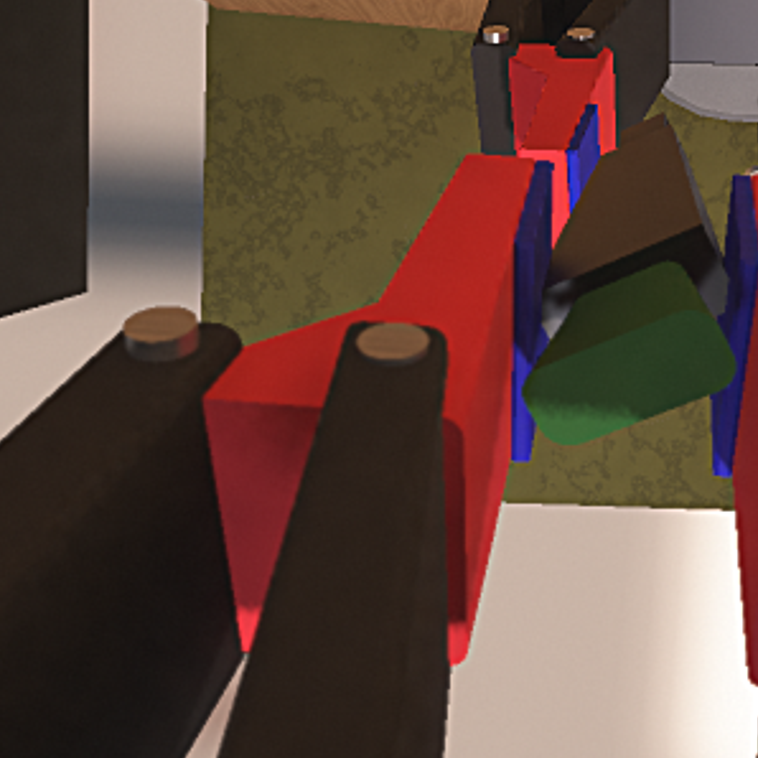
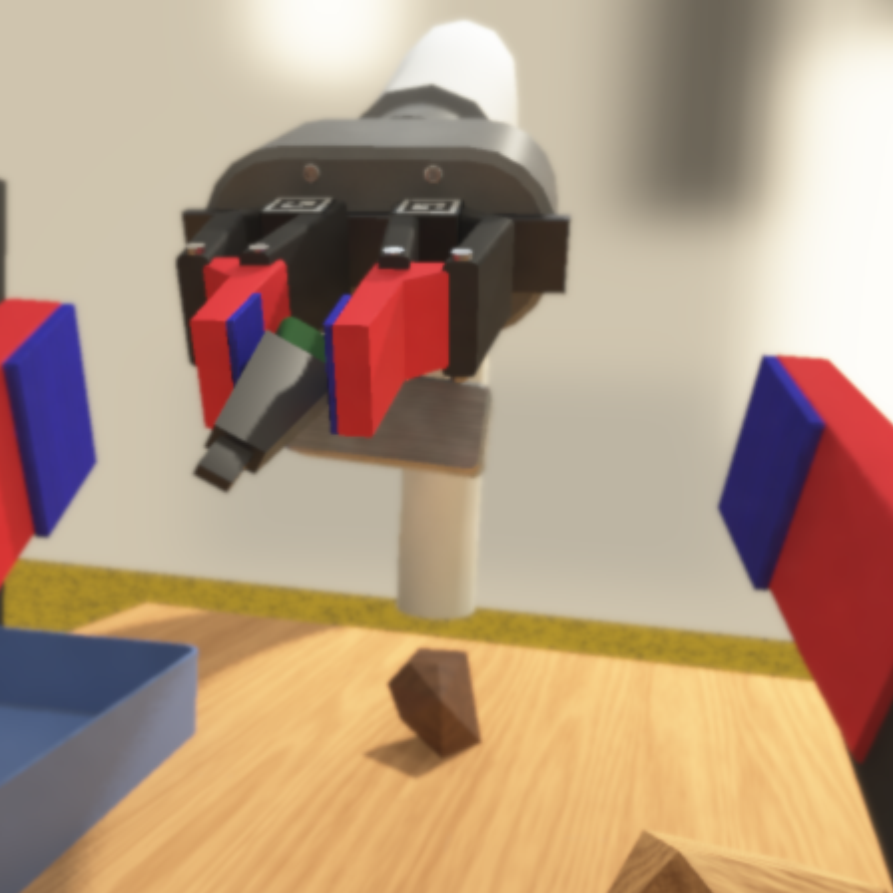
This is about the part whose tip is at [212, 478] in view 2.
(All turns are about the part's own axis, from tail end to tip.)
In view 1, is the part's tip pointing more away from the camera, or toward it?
away
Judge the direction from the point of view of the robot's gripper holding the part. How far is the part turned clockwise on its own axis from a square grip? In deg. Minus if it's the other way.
-29
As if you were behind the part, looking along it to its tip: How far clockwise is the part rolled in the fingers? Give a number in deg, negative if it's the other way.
-29
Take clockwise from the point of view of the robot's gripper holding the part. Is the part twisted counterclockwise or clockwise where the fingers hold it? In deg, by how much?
counterclockwise, 29°
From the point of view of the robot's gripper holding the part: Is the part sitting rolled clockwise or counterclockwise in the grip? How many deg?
counterclockwise, 29°
